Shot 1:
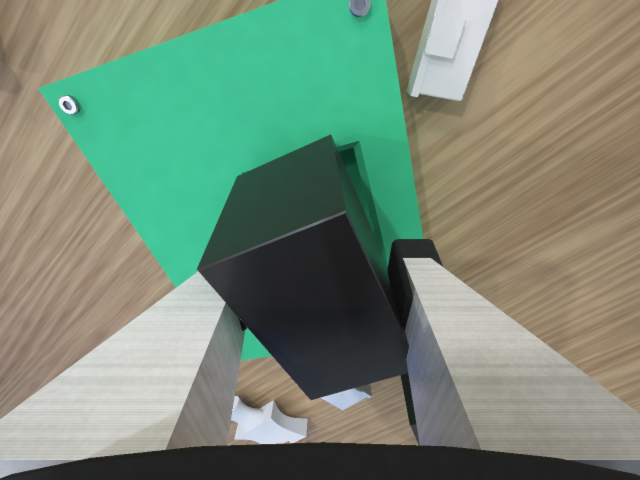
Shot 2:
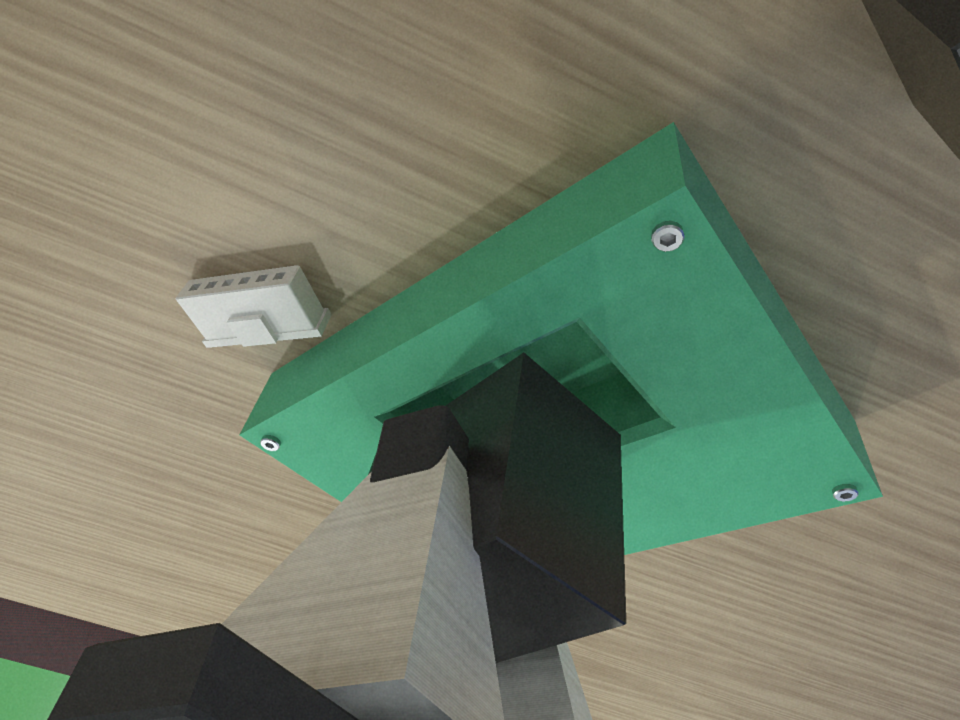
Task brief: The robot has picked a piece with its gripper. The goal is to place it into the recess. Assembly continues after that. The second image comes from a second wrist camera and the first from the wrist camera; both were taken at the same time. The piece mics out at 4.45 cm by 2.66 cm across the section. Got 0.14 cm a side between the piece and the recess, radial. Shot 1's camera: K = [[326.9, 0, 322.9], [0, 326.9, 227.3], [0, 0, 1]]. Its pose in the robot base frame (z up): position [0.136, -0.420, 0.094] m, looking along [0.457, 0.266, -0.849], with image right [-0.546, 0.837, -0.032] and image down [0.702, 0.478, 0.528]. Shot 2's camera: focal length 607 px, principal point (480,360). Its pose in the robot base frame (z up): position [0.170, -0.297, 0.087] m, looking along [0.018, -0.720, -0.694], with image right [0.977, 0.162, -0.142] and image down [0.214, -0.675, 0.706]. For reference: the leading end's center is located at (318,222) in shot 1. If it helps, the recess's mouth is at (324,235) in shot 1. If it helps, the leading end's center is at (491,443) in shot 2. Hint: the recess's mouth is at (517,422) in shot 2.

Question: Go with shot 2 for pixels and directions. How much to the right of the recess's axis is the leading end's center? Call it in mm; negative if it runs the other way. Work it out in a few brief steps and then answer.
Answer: Leading end at (491,443), recess at (517,422)
Gap along the axis ≈ 3.0 mm
Pushed straight in, it lands at (492,431)
Its miss has a component of 23.4 px to the left
Scale that way ≈ 4.91 px/mm
Offset = 23.4 / 4.91 = 4.8 mm
Final answer: -4.8
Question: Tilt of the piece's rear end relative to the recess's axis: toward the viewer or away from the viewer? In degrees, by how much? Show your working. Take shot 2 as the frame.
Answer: If it were straight, the piece would be seen about 54° from end-on
It's seen about 49° from end-on
Its rear end leans 54 - 49 = 5° toward the viewer, so its leading end points away from the viewer
Final answer: 5° toward
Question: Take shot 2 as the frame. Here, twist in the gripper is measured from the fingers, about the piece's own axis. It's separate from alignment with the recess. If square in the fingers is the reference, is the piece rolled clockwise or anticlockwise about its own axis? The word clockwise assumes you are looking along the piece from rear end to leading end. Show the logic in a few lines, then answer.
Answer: Across its leading end, its midline runs from (442,406) to (536,477)
Square in the fingers, that would run from (464,397) to (514,483)
So it's rolled about 24° anticlockwise
Final answer: Anticlockwise
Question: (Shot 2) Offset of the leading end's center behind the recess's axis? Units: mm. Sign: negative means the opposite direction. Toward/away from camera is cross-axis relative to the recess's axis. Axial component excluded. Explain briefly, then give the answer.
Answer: Shot 2: leading end at (491,443), recess at (517,422)
Shot 1: leading end at (318,222), recess at (324,235)
Let g be the gap along the axis, d the offset away from shot 2's camera, and s the offset to the right in shot 2
s ≈ -4.8 mm
In shot 2 it looks 5.0 mm out along the axis: 0.78 g + 0.63 d + 0.02 s = 5.0
In shot 1 it looks -1.9 mm across the axis (right is positive): -0.91 d - 0.42 s = -1.9
Solving: g = 3.1 mm, d = 4.3 mm
Final answer: 4.3
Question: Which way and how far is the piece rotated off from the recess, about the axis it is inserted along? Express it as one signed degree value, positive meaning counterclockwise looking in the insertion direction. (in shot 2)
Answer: +8°
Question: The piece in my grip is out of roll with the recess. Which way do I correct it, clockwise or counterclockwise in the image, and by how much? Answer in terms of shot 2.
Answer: Clockwise, by 8°.
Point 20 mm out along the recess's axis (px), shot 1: (322,278)
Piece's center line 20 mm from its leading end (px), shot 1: (321,267)
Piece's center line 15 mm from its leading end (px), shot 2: (480,504)
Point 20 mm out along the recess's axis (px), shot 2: (506,509)
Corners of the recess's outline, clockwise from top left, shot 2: (386,419), (576,329), (661,425), (475,488)
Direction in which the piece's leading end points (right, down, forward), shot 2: [0.15, -0.65, 0.74]
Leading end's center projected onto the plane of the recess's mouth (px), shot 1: (319,217)
